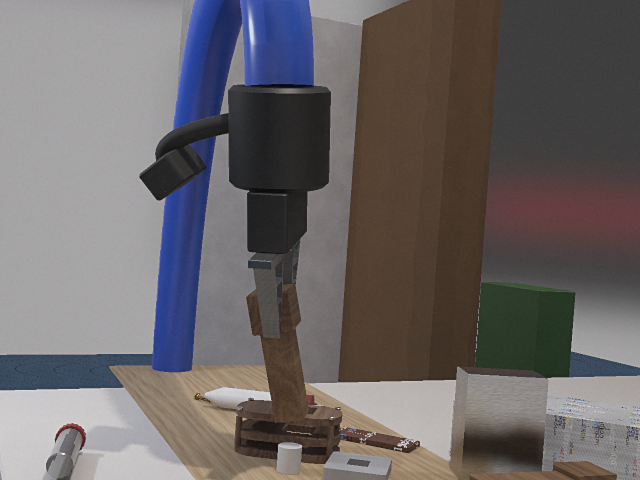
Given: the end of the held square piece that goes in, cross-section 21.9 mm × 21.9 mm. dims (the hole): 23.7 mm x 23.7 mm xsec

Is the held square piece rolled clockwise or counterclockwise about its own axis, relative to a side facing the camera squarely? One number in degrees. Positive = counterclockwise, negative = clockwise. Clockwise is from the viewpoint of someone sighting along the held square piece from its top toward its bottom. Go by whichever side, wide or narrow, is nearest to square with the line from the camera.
-14.2
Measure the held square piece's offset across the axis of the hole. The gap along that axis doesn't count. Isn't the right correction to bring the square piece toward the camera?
No
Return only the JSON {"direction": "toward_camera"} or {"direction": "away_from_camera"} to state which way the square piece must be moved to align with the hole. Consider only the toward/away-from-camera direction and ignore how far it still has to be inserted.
{"direction": "away_from_camera"}
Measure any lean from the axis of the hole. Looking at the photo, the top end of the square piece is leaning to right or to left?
left
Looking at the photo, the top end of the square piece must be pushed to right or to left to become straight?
right
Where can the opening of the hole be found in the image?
(300, 409)
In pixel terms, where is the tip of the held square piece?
(292, 416)
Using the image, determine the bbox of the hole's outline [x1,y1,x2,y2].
[283, 405, 317, 414]
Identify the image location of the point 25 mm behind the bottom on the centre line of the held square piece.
(286, 384)
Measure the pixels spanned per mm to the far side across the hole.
0.3
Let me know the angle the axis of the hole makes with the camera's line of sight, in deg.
77.1
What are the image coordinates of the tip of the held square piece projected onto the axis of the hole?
(301, 403)
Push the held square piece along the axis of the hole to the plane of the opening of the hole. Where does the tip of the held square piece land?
(291, 422)
